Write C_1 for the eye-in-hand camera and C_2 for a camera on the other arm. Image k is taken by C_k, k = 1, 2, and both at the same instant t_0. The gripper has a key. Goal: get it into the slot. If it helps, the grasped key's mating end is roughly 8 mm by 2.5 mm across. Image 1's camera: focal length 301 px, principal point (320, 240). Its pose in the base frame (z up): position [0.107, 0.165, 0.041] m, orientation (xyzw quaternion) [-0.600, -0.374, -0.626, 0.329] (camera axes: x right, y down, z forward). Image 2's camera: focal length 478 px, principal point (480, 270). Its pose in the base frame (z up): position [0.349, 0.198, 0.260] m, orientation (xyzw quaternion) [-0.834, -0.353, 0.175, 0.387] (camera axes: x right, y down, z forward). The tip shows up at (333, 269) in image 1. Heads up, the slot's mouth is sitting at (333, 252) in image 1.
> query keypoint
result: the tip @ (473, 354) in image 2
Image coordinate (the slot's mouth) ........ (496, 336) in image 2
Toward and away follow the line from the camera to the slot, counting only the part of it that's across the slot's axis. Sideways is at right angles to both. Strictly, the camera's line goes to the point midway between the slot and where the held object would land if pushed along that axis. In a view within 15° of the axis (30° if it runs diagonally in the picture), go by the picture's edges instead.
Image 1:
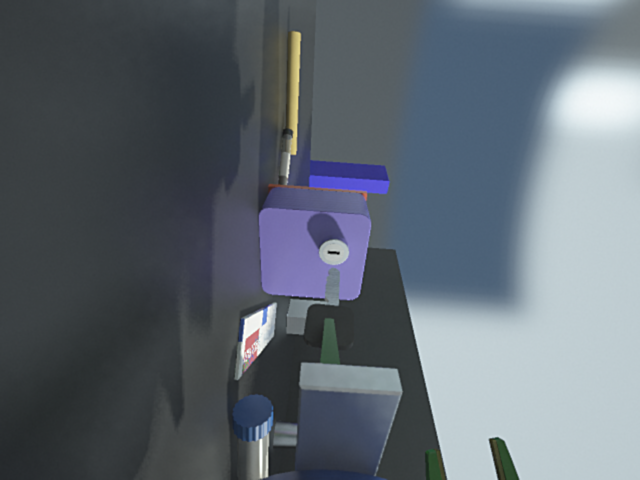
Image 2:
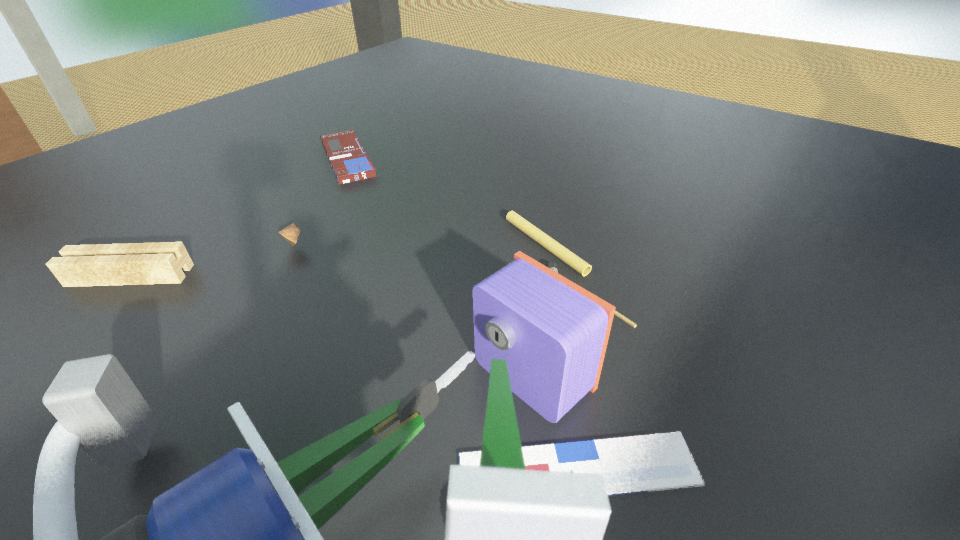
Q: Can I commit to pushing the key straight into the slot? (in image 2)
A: No. Swing the key's rear end 6° toward the top of the picture, pivoting on its tip. Then guide it straight in.
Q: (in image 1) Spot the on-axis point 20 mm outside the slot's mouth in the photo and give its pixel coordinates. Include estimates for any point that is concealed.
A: (333, 270)
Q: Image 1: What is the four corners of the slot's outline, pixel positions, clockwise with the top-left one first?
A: (327, 250), (340, 251), (339, 254), (327, 254)
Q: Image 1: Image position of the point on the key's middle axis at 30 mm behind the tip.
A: (330, 306)
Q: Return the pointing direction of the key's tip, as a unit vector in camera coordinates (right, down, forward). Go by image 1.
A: [0.09, -0.58, 0.81]
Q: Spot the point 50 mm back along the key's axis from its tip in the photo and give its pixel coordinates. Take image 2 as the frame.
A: (408, 414)
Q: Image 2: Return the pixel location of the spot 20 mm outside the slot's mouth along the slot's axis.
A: (471, 355)
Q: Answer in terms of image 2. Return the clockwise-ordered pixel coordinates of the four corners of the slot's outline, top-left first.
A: (495, 330), (498, 332), (498, 342), (495, 340)
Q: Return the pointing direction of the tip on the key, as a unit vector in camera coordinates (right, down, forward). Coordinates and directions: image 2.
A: [0.66, -0.52, 0.54]
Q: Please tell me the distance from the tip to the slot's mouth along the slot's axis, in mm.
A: 18.8 mm
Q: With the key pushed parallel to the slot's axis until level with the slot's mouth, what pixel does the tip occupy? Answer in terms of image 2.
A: (496, 336)
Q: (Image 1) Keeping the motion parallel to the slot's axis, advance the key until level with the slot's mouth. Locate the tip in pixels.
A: (333, 252)
